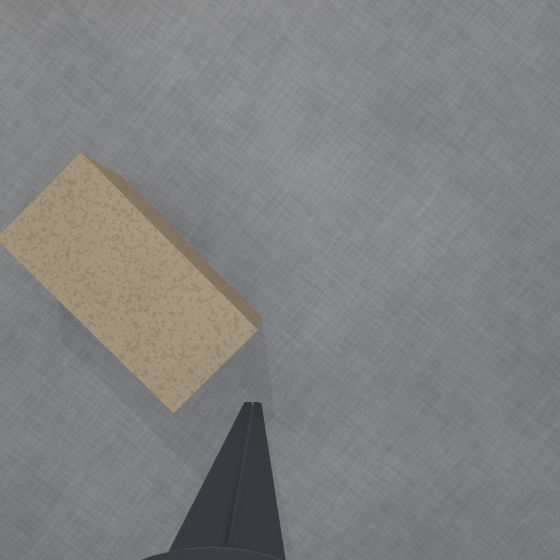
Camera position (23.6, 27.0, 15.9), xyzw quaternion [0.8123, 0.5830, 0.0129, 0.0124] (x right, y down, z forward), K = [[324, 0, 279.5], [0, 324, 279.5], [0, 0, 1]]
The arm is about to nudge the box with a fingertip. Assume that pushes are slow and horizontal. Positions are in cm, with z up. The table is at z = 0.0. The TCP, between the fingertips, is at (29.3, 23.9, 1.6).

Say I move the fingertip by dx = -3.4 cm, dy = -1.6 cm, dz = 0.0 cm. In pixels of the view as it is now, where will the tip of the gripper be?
(194, 350)

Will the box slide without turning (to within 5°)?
Yes

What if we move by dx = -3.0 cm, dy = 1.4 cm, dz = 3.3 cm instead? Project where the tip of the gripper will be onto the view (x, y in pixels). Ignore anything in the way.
(257, 359)

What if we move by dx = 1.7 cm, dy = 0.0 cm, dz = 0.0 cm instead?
(265, 446)
